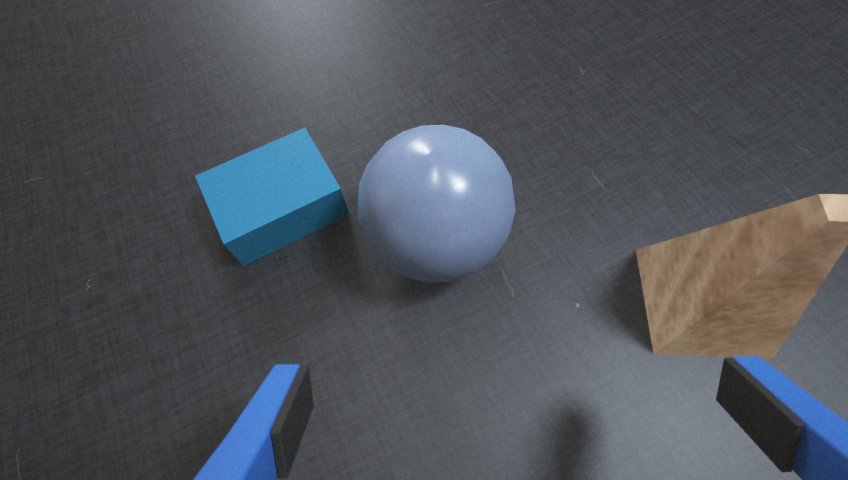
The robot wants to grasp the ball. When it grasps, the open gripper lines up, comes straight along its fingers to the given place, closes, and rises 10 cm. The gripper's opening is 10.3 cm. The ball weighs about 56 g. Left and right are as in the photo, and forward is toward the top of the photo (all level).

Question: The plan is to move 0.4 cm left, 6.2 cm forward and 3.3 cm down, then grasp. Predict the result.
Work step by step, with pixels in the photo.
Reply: Open fingertips: (340, 230) and (615, 223)
Their height above the table: 1.8 cm
Way in: clear.
The fingers overlap it by 3.2 cm from their tips.
Width at the pads: 5.4 cm
Once gripped, the pads press on it about 10° from head-on.
Weight: about 56 g
Center of mass: (435, 204)
The pads can hold that.
Answer: It's held firmly, and lifts cleanly.
